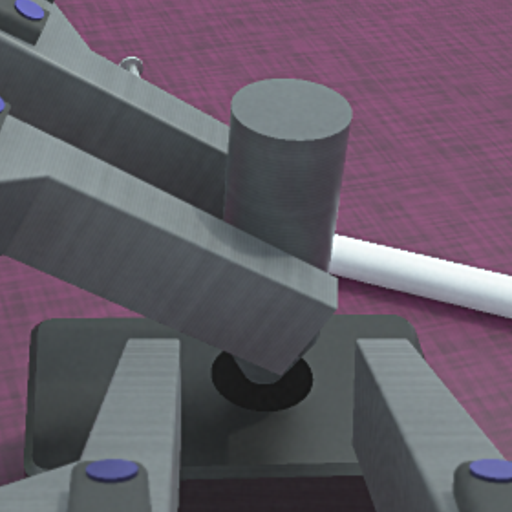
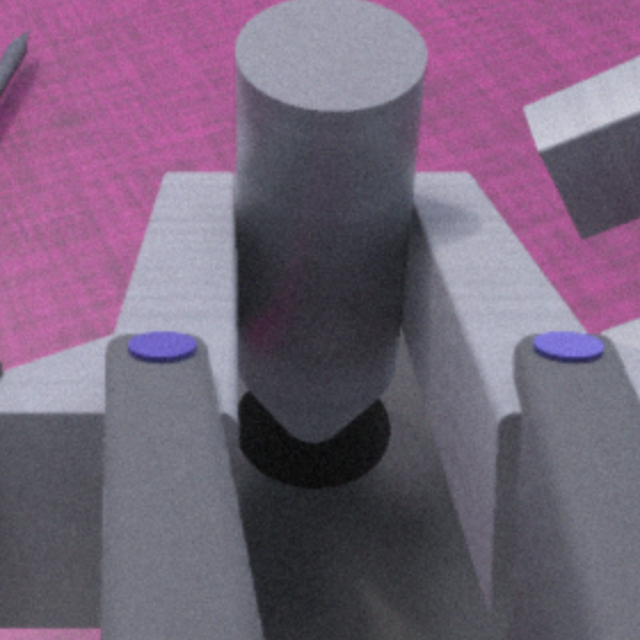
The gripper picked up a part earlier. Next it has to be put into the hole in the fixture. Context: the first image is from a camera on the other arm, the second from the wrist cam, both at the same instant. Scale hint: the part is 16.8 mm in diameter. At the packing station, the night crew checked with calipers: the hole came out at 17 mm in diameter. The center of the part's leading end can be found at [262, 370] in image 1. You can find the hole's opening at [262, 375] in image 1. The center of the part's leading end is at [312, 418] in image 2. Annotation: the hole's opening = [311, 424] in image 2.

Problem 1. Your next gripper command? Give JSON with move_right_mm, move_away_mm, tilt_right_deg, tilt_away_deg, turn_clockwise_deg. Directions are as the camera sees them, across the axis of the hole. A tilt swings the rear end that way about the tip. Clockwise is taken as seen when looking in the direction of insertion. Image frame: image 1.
{"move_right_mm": 0.0, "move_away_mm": 0.0, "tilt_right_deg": 0, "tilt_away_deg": 0, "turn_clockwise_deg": 0}
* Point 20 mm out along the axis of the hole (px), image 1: [273, 281]
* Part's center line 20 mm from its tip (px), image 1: [273, 275]
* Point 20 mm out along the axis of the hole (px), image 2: [318, 294]
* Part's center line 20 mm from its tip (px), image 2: [318, 288]
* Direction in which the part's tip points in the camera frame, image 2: [0.00, 0.78, 0.63]
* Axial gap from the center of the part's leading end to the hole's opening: 0.001 m
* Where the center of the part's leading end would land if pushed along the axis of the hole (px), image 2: [312, 424]
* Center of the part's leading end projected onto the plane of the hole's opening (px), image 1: [262, 375]
